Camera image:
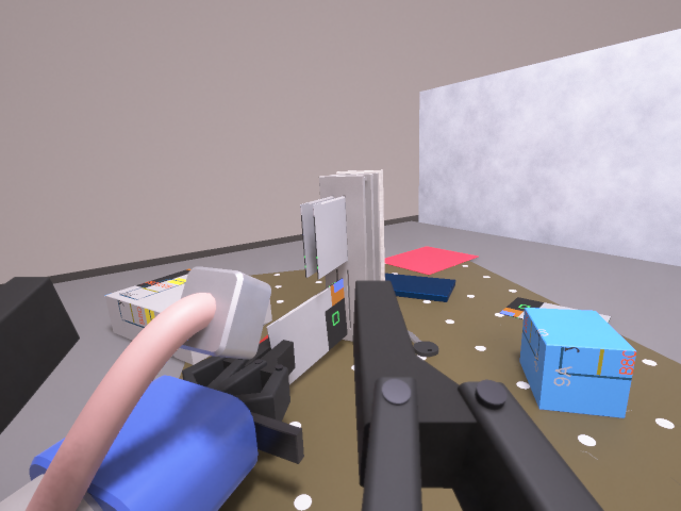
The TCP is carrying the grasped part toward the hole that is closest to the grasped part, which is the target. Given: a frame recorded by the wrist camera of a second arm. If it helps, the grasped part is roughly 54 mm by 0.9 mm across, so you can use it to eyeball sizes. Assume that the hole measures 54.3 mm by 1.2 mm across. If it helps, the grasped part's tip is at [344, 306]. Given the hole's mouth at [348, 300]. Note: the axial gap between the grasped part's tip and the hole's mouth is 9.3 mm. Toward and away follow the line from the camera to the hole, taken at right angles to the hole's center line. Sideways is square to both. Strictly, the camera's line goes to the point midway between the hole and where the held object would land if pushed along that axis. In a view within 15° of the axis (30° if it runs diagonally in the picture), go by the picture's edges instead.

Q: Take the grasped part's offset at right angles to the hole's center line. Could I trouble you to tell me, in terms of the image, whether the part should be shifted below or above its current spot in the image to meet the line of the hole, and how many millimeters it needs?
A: Above, 2 mm
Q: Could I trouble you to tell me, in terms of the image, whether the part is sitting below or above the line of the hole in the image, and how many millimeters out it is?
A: Below, 2 mm
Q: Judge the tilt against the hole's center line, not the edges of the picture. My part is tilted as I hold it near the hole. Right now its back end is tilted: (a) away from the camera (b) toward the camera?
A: a
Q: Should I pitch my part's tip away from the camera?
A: Yes.
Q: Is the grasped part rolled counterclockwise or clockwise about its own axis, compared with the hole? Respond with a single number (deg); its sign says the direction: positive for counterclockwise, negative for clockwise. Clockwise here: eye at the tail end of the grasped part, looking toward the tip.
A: -1.1
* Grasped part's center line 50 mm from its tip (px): [307, 335]
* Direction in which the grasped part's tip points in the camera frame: [0.58, -0.33, 0.75]
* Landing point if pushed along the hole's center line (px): [349, 302]
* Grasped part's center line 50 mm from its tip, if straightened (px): [317, 332]
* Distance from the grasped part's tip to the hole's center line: 2 mm
